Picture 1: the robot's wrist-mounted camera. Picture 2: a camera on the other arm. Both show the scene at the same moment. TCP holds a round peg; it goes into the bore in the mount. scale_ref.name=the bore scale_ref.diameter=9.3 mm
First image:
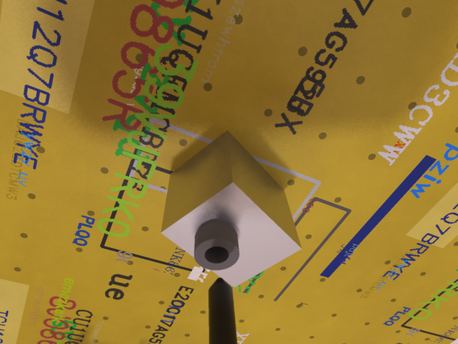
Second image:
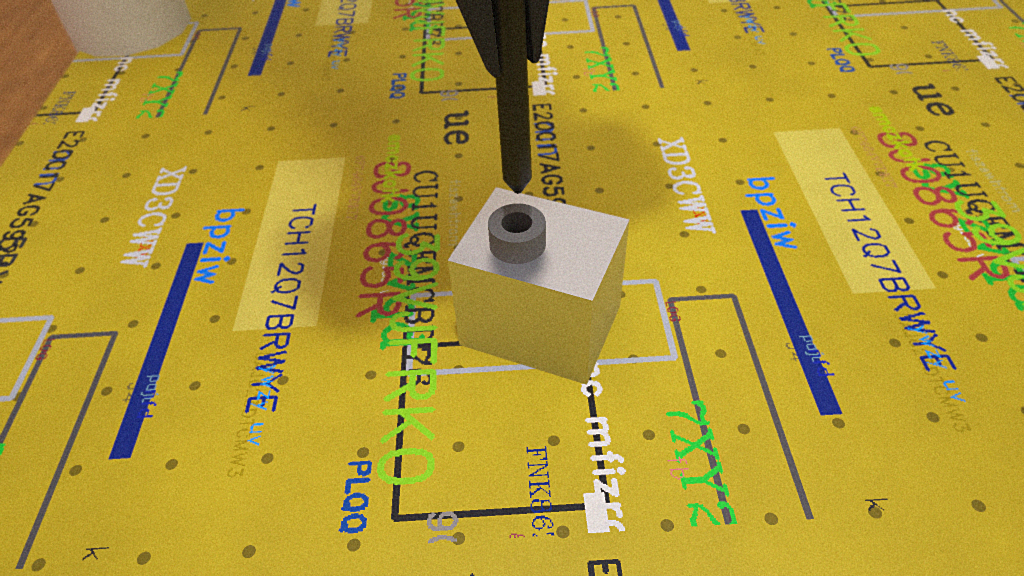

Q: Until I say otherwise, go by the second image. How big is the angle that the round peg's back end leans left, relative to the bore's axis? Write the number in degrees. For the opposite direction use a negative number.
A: 0.9
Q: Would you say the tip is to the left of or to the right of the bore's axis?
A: Right
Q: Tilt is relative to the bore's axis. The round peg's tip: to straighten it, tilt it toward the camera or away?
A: Away, by 3.4°.
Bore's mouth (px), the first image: (216, 255)
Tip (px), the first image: (219, 279)
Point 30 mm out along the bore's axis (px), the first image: (218, 329)
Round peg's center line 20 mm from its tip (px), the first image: (222, 331)
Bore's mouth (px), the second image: (516, 222)
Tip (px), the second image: (518, 191)
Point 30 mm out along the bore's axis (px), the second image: (513, 138)
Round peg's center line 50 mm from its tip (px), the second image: (508, 21)
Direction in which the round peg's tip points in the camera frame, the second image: [0.05, 0.72, 0.69]
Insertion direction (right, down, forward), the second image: [0.04, 0.68, 0.73]
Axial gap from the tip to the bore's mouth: 11.6 mm
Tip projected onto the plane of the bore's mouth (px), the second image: (519, 221)
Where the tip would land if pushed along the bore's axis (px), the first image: (219, 255)
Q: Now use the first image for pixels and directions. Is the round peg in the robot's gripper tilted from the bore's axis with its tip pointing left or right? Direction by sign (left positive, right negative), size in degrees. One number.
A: 0.8
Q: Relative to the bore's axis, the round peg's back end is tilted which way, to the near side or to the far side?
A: Near side
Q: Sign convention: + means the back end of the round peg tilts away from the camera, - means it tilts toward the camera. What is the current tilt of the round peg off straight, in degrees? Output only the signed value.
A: -3.4
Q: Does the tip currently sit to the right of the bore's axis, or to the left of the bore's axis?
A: Right
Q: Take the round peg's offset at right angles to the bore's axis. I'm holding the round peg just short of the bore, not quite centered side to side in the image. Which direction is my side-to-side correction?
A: Leftward.
